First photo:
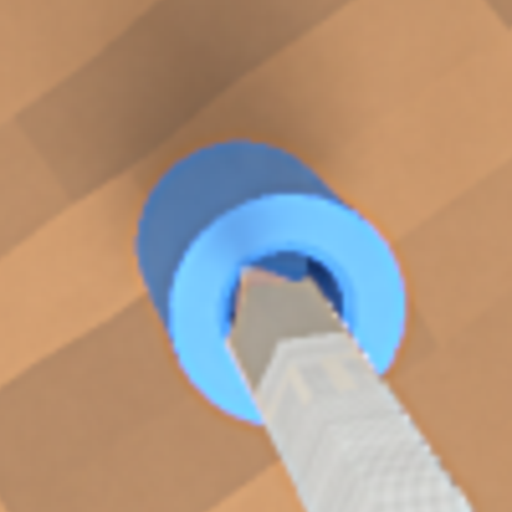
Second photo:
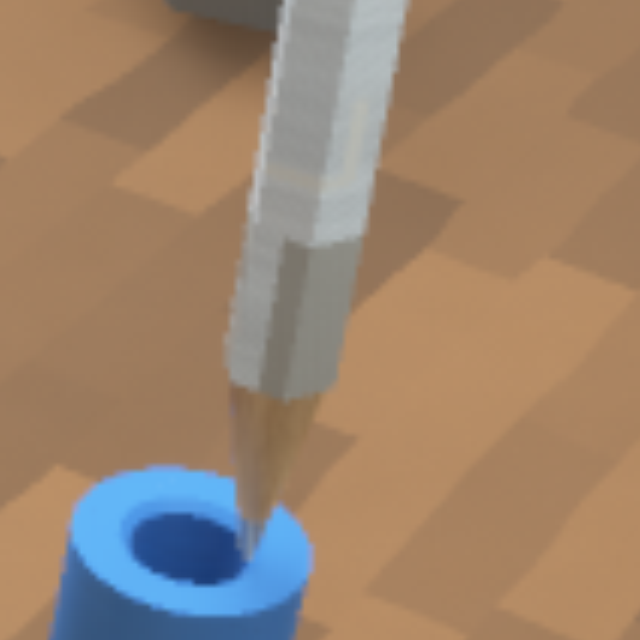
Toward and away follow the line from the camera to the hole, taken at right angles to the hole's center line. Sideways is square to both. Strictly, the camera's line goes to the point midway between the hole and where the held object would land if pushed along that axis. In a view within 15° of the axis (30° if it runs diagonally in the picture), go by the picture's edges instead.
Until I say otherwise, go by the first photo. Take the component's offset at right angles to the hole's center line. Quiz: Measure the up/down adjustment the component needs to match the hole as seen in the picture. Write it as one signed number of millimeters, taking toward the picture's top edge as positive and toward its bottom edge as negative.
-3.8 mm
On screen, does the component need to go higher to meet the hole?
No
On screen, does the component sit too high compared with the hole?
Yes
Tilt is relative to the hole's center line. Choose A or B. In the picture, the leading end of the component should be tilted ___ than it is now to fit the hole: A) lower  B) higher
A
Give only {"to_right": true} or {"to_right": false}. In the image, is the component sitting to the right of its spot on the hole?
{"to_right": false}
